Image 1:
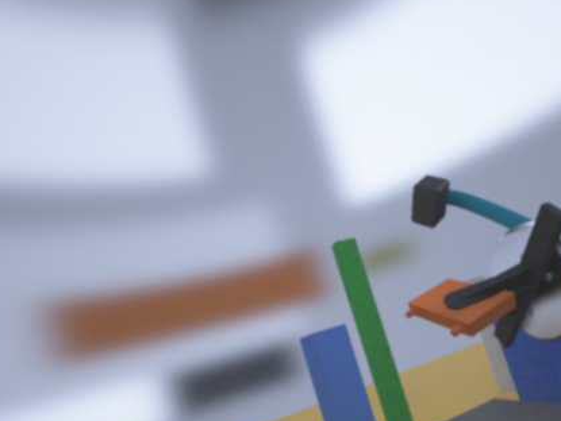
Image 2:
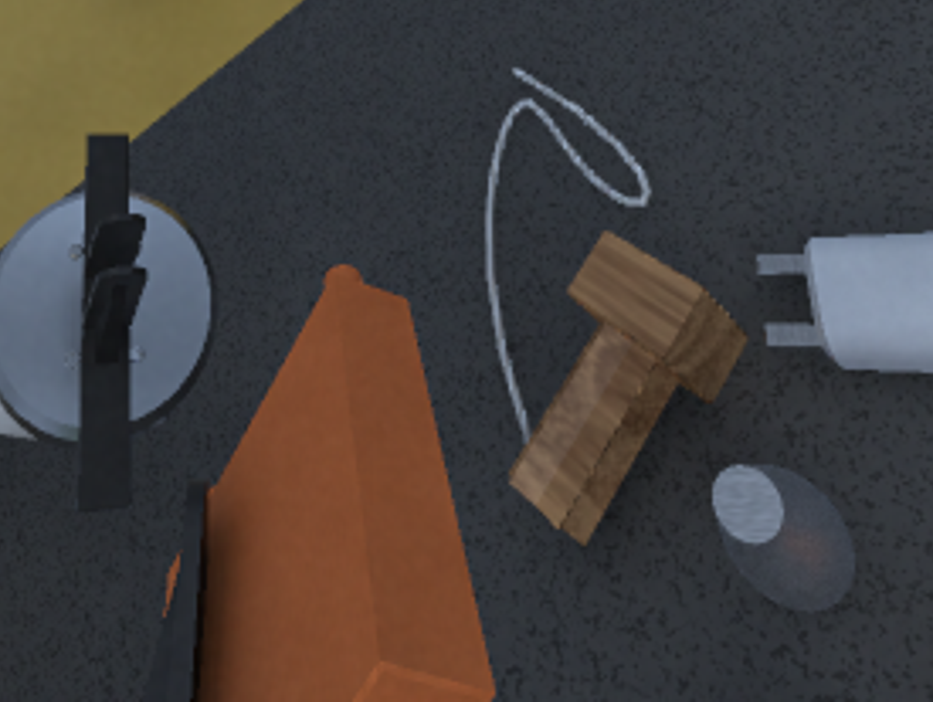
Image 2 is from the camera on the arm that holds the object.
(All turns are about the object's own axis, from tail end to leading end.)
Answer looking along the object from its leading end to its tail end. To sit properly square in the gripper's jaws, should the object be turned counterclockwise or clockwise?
clockwise
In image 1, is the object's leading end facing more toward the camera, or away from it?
toward
